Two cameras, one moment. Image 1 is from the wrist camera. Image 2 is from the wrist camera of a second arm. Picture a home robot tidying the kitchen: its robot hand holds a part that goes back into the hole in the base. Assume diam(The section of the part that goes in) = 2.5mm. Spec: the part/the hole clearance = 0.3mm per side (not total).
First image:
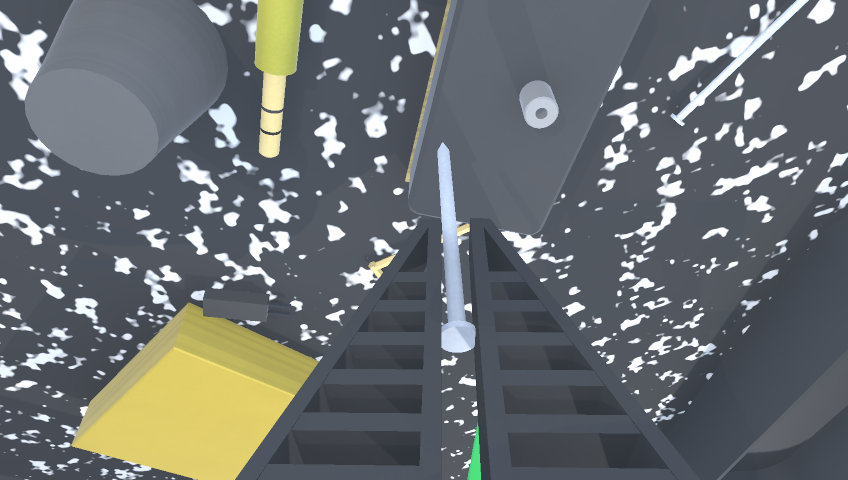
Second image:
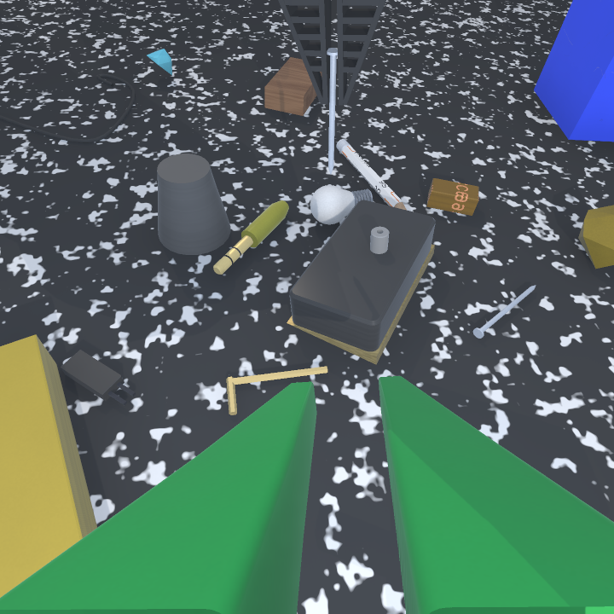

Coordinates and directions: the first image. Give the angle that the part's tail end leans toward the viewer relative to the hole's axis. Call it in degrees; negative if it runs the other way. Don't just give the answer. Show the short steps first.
If it were straight, the part would be seen about 29° from end-on
It's seen about 29° from end-on
Its tail end leans 29 - 29 = 0°
Answer: 0
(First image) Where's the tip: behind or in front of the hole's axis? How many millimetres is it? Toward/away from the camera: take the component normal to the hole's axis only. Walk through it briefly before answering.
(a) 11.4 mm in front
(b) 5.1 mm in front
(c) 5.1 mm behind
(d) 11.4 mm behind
The first image: tip at (442, 143), hole at (541, 113)
The second image: tip at (330, 174), hole at (380, 231)
Let g be the gap along the axis, d the offset away from the first image's camera, and s the offset to the right in the first image
s ≈ -23.9 mm
In the first image it looks -1.6 mm out along the axis: 0.47 g + 0.87 d + 0.16 s = -1.6
In the second image it looks 25.5 mm out along the axis: 0.79 g - 0.61 d + 0.08 s = 25.5
Solving: g = 25.9 mm, d = -11.4 mm
Answer: a
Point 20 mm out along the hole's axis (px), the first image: (554, 152)
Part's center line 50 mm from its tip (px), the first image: (456, 318)
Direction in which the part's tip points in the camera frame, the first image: [-0.01, -0.64, 0.77]
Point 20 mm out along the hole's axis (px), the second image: (382, 197)
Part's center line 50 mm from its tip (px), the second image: (333, 61)
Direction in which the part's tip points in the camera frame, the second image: [0.02, 0.67, 0.74]
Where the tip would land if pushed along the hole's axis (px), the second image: (331, 219)
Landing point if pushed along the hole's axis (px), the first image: (442, 93)
